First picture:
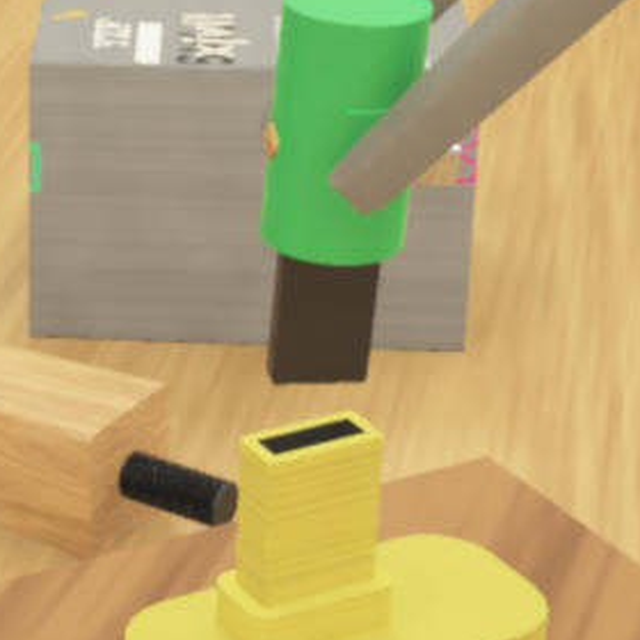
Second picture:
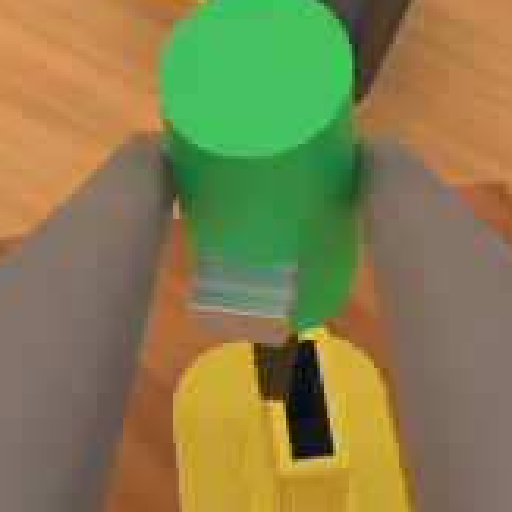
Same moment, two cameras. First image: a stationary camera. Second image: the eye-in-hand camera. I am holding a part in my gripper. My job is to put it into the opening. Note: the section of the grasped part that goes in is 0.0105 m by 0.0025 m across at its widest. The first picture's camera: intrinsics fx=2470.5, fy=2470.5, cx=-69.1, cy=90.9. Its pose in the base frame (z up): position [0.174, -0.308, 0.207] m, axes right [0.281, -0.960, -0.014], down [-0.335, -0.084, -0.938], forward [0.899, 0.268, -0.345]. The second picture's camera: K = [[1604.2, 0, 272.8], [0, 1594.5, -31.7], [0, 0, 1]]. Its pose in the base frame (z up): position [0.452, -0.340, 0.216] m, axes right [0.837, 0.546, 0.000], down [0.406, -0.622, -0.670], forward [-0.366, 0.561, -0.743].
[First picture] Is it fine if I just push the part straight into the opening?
Not yet. Swing the part's upper end 3° left, pivoting on its tip. Twist it 18° counterclockwise, as seen from its upper end. Move the part 2.0 mm away from the camera. Then slide it straight in.

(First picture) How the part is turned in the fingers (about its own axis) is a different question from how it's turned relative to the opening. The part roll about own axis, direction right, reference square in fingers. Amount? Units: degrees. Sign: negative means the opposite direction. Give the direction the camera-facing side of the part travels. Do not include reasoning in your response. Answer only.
-10
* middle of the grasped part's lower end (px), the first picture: (315, 378)
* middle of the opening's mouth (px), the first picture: (311, 436)
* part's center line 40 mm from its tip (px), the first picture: (354, 29)
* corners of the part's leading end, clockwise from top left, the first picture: (267, 374), (358, 372), (363, 382), (273, 384)
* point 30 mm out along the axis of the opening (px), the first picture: (322, 181)
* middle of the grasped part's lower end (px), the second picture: (284, 349)
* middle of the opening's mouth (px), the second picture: (303, 398)
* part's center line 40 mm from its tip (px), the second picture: (256, 93)
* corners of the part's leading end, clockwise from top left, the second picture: (281, 298), (306, 302), (287, 402), (261, 398)
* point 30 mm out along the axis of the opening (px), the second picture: (309, 222)
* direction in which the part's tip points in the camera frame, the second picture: [0.05, 0.64, 0.77]
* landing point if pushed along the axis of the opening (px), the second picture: (283, 391)
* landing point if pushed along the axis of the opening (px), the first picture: (312, 445)
